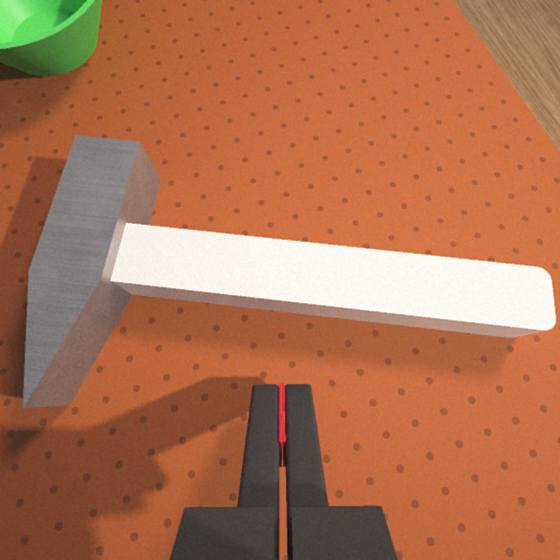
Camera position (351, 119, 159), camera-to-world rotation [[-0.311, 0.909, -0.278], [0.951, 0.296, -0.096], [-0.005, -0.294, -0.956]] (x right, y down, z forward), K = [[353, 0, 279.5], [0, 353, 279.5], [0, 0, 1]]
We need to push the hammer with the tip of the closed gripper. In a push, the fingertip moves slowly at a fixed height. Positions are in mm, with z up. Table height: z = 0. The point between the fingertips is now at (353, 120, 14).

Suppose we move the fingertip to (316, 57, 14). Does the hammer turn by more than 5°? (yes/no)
yes
